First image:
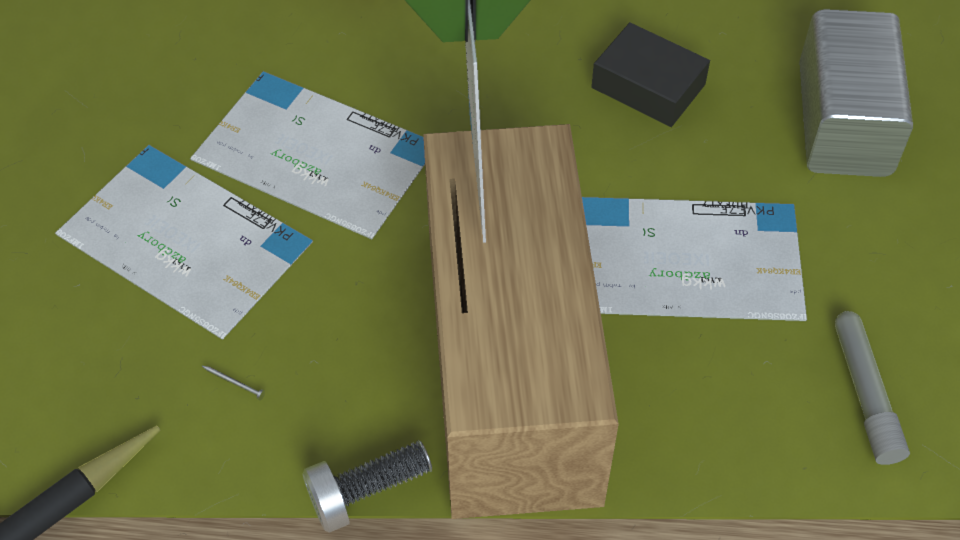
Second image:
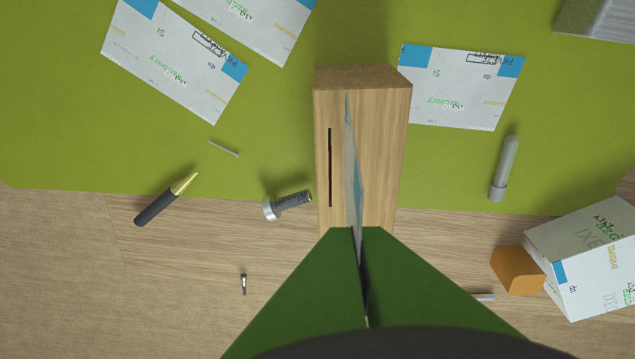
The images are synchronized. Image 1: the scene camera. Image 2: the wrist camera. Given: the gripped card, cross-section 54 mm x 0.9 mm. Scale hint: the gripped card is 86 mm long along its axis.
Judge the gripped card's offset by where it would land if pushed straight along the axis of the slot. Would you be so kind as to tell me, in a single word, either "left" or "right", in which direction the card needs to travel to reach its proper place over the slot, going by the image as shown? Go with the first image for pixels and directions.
left
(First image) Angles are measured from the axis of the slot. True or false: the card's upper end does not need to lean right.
false
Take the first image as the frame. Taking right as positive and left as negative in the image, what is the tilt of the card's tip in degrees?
2°
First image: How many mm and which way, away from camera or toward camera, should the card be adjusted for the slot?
22 mm toward the camera.
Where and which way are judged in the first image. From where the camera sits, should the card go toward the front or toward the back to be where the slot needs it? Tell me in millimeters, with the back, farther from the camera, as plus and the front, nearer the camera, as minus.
-22 mm
